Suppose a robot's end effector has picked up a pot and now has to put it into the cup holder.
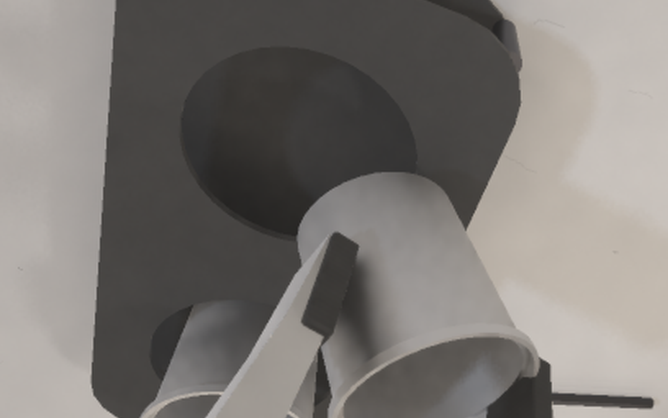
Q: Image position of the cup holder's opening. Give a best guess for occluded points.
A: [302, 155]
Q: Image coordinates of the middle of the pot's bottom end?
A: [377, 230]
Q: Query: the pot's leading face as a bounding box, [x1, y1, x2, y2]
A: [297, 171, 451, 280]
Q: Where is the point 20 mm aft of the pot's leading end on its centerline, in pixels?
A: [405, 305]
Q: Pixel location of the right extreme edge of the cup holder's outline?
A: [415, 177]
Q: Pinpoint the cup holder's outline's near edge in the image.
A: [313, 50]
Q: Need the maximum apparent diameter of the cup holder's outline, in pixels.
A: 243
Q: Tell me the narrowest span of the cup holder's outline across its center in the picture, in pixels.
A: 189
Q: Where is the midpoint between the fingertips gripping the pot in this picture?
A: [429, 324]
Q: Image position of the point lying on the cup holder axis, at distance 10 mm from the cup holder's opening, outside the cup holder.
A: [296, 184]
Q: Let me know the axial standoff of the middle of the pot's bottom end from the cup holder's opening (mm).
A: 8.9
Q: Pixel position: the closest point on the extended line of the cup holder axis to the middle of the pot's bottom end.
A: [297, 180]
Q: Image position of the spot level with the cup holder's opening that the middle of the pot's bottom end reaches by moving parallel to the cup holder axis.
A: [379, 204]
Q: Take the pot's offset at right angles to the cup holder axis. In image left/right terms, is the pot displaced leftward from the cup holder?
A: No
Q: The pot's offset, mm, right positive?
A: 16.4 mm
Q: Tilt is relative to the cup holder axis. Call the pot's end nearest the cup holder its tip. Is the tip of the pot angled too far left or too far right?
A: Too far left
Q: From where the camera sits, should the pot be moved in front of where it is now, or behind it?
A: in front
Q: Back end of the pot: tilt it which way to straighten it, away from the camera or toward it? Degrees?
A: Toward the camera, 7°
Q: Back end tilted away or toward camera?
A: away
